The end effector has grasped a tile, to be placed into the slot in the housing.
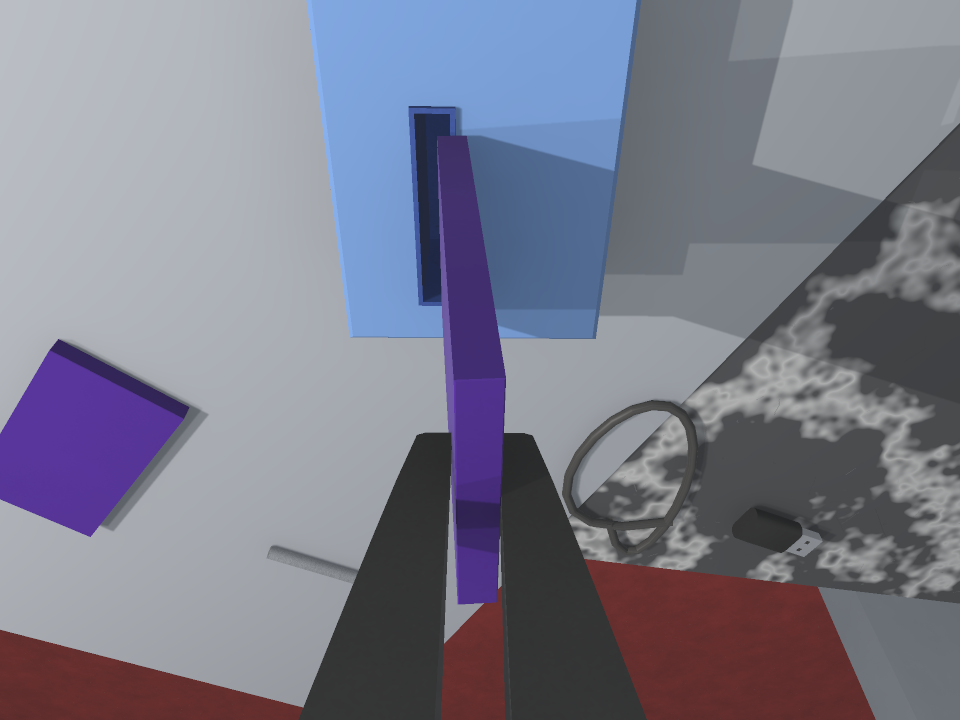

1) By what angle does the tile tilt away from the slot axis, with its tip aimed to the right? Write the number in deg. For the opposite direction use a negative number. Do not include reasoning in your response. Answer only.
-4

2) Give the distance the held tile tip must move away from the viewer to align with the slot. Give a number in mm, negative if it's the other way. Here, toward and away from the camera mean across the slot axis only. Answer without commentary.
-3

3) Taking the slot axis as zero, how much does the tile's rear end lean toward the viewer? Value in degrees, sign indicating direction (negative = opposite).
1

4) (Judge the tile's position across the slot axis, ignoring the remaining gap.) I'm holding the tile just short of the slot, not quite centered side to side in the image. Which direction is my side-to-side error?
Rightward.

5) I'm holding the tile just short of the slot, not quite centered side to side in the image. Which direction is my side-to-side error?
Rightward.
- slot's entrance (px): [435, 216]
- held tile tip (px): [453, 232]
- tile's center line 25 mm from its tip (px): [458, 286]
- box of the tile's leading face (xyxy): [436, 135, 467, 315]
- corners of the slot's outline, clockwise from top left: [413, 113], [449, 113], [453, 302], [423, 301]
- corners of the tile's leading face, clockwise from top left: [436, 135], [466, 135], [467, 314], [442, 315]
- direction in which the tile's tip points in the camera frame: [-0.07, -0.61, 0.79]
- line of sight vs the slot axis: 26°
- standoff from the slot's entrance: 1 mm
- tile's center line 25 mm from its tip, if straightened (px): [450, 286]
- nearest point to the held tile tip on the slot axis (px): [434, 218]
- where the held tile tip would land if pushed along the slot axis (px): [453, 230]
